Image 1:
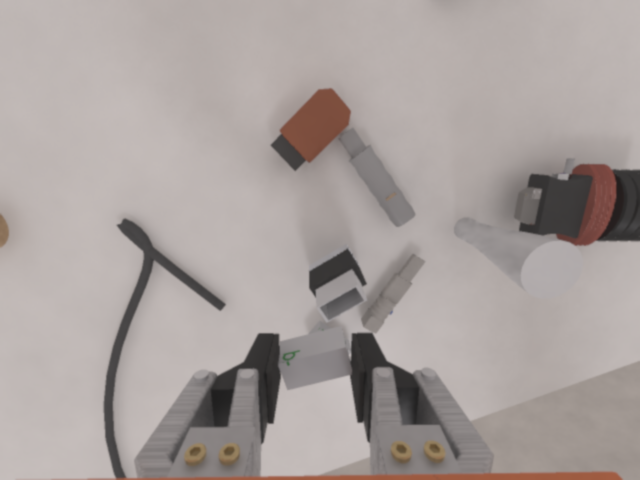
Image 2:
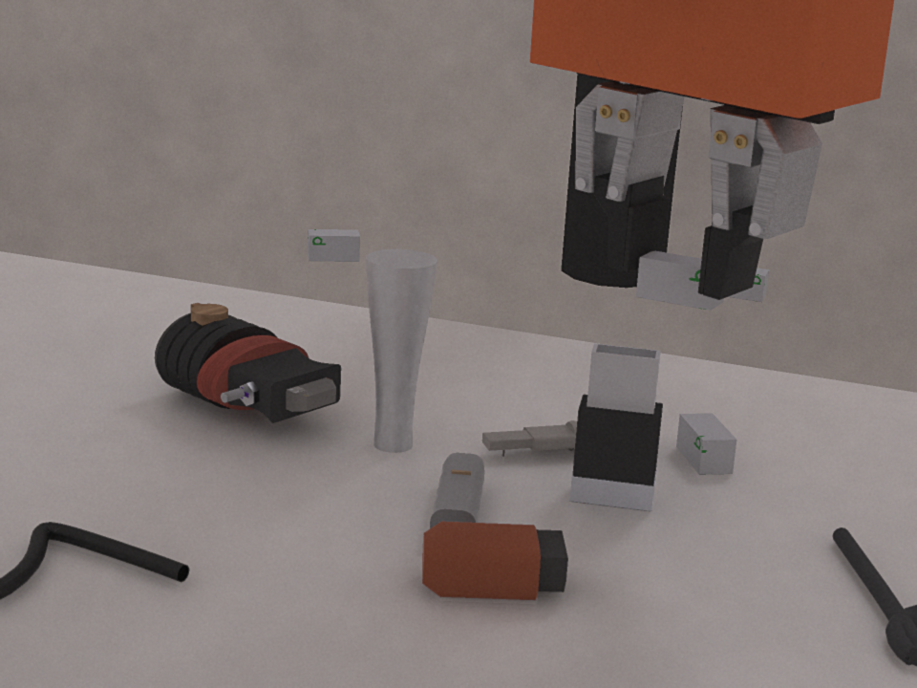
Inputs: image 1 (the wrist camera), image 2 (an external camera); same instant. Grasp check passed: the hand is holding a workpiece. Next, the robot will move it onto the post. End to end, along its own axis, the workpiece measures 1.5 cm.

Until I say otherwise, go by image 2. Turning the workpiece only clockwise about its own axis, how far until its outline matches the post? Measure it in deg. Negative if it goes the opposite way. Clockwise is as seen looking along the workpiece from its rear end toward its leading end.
-17
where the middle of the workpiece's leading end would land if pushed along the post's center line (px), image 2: (673, 355)
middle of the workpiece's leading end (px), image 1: (314, 345)
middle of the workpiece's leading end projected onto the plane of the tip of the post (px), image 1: (314, 320)
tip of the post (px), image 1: (341, 304)
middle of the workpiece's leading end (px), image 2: (679, 300)
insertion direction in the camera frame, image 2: [-0.06, 0.95, 0.32]
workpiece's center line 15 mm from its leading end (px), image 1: (316, 368)
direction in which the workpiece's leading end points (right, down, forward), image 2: [-0.07, 0.96, 0.28]
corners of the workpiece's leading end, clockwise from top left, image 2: (635, 297), (649, 289), (723, 303), (711, 310)
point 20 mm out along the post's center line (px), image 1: (346, 324)
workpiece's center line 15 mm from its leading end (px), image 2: (683, 260)
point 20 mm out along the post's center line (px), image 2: (631, 300)
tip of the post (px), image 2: (626, 351)
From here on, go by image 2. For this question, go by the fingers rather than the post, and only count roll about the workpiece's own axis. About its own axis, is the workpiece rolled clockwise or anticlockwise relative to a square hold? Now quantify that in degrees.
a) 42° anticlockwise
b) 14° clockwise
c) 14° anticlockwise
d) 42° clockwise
c
